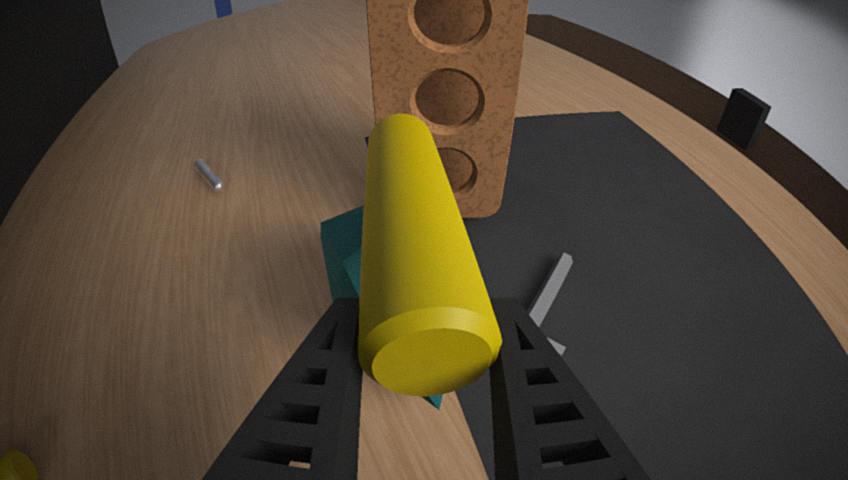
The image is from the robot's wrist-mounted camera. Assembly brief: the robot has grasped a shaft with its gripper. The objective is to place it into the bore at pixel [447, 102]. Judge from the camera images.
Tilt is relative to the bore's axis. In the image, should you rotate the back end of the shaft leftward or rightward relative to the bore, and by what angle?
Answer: Leftward, 6°

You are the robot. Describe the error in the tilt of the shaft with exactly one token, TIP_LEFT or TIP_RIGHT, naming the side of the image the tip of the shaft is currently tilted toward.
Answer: TIP_LEFT

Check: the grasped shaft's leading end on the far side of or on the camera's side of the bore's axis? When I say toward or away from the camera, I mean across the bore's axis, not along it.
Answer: far side

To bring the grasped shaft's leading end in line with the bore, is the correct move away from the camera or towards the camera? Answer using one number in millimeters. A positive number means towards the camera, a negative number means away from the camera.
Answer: 2

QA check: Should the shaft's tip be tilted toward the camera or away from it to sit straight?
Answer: The tip should be tilted 9° toward the camera.

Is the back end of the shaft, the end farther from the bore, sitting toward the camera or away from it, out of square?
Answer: Toward the camera
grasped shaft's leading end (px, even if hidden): (400, 142)
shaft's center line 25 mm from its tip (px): (404, 173)
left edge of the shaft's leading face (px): (374, 143)
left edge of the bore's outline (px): (414, 102)
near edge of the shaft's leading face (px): (399, 117)

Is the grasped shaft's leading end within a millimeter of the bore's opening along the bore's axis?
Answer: no
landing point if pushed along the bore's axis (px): (404, 106)
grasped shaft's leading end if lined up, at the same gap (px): (451, 137)
